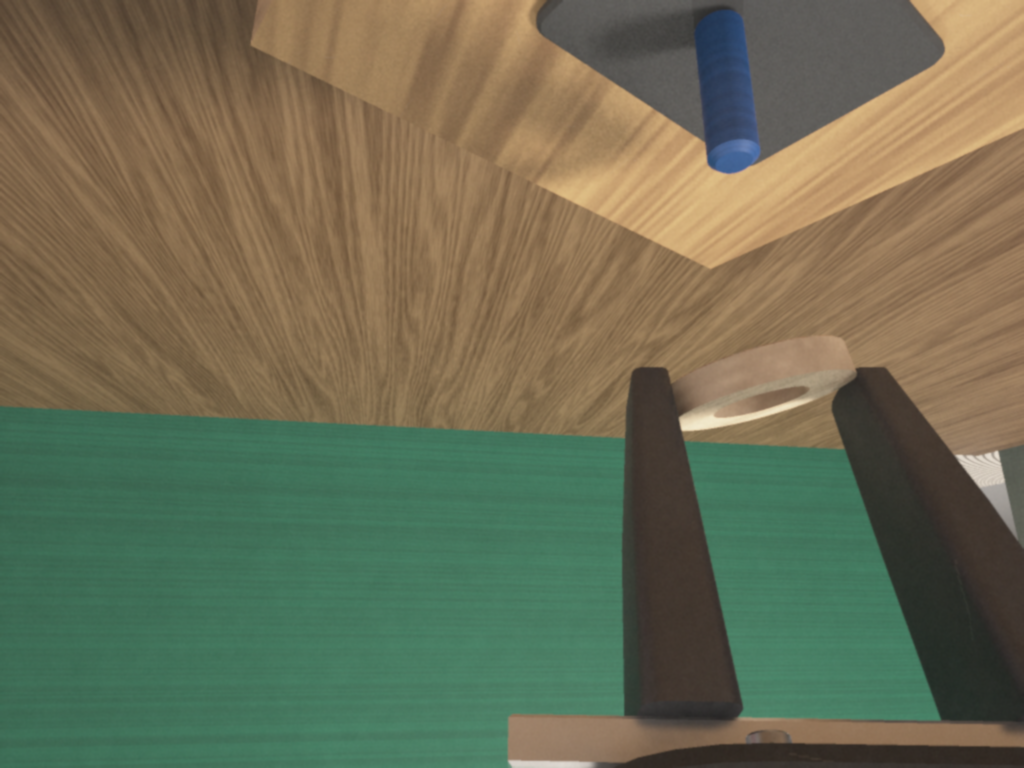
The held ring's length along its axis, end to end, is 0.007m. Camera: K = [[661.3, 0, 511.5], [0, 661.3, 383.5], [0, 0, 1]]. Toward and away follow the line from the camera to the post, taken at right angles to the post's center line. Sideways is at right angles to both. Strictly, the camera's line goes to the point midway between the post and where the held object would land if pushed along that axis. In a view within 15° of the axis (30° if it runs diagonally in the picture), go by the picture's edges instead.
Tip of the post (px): (733, 162)
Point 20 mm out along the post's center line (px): (745, 264)

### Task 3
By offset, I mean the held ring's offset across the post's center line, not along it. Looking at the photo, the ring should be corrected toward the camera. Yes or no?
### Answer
Yes
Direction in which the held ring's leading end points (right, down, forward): [-0.21, -0.93, 0.29]
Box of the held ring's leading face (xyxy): [662, 334, 843, 401]
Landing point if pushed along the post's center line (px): (735, 239)
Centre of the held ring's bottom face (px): (750, 371)
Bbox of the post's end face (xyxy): [715, 151, 752, 173]

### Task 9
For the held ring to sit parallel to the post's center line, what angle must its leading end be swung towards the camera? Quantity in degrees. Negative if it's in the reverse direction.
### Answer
-5.7

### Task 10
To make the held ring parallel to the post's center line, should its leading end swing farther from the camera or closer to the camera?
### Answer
Farther

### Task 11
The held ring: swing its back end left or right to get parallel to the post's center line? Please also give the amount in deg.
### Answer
Left, 11.4°
